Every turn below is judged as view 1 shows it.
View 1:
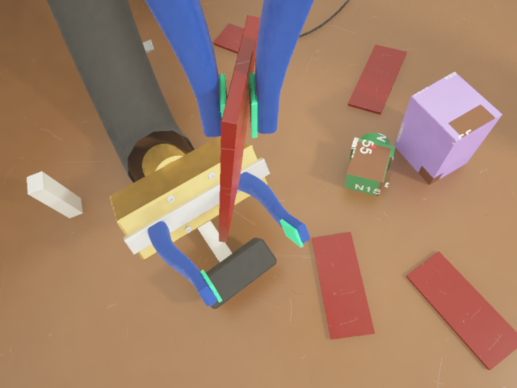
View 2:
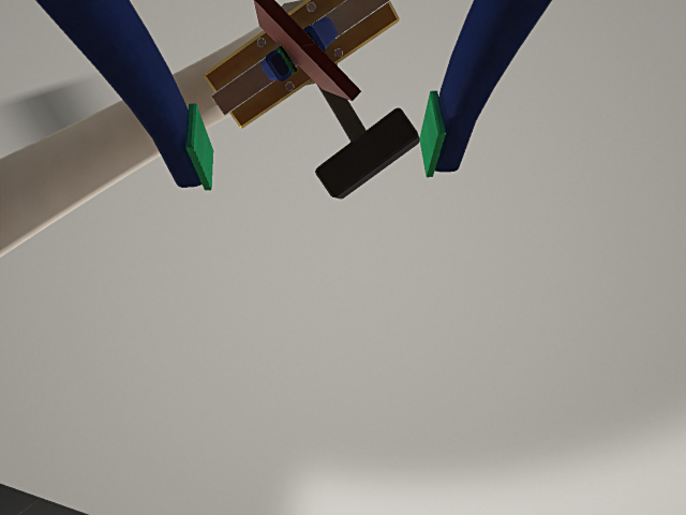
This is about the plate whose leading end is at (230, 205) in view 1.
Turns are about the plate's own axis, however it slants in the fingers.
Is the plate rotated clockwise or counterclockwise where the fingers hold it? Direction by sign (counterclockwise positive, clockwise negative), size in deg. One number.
-13

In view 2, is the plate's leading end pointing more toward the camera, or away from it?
toward

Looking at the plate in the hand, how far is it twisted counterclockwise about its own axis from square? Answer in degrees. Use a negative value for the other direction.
-13

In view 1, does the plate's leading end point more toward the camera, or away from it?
away
